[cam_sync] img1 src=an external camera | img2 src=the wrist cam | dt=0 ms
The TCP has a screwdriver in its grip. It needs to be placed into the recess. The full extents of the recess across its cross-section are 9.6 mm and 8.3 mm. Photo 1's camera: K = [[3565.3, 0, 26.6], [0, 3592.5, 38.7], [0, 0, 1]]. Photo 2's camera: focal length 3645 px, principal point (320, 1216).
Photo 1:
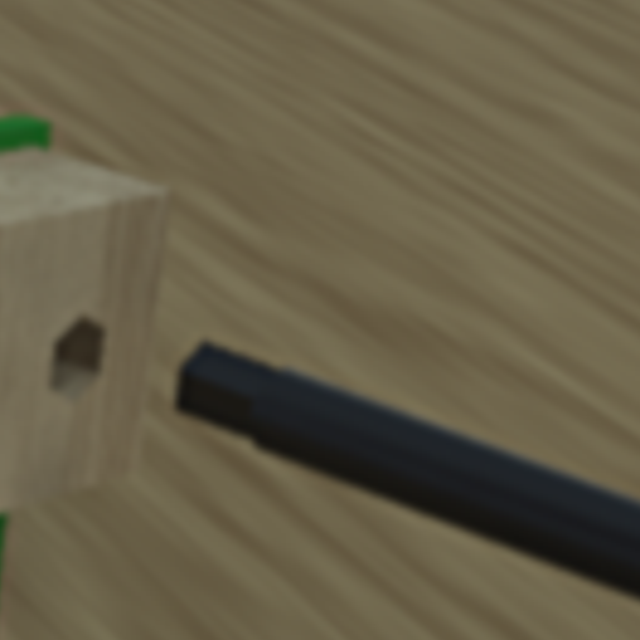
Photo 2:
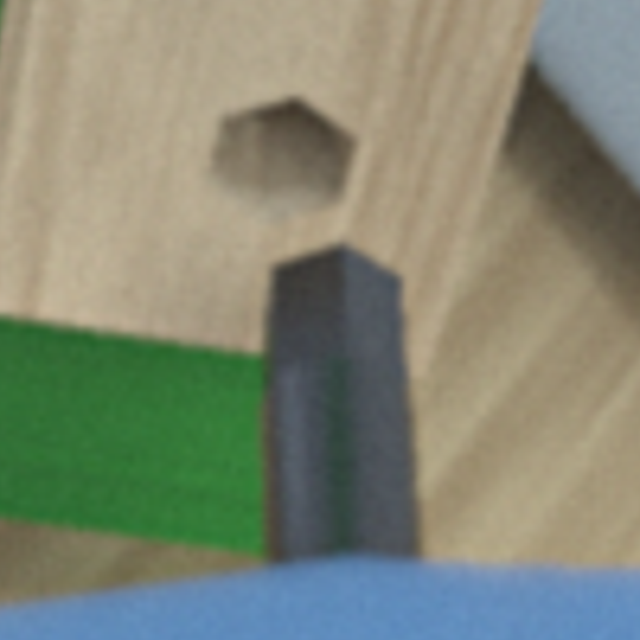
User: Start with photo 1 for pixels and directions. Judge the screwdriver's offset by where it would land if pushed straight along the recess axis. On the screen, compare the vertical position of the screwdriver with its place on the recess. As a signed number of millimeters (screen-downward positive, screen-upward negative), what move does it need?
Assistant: +2.0 mm
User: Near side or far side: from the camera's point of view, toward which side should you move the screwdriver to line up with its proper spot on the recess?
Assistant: Near side
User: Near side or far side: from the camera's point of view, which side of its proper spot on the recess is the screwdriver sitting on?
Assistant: Far side
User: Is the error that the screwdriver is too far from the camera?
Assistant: Yes
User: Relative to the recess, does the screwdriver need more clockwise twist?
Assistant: Yes.
